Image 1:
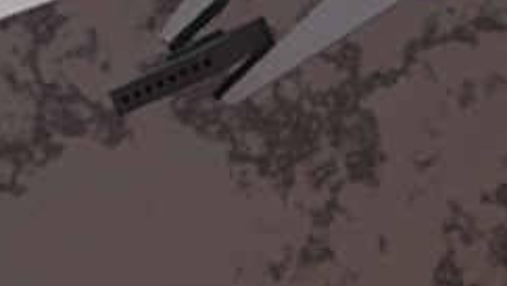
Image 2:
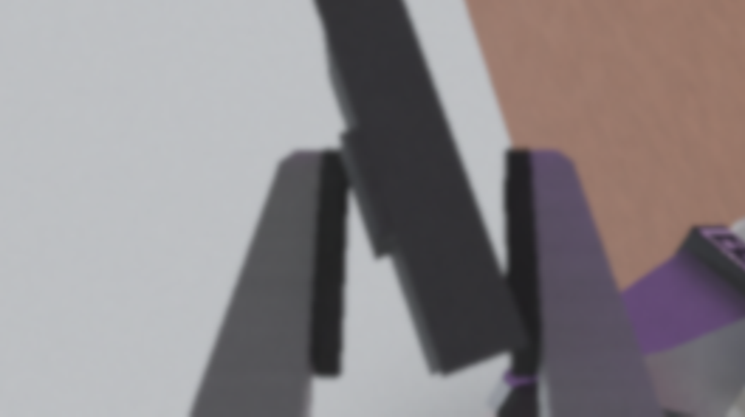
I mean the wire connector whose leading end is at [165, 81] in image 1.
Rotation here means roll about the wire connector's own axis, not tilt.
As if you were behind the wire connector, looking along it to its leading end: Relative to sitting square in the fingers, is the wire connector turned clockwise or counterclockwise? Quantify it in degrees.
Counterclockwise, 20°
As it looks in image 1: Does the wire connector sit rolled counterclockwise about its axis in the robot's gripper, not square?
No
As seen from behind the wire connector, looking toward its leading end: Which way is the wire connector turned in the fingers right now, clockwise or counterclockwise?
Counterclockwise
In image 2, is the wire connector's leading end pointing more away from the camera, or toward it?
Away
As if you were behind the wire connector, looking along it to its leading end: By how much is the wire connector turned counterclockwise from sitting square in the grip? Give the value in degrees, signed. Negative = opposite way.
20
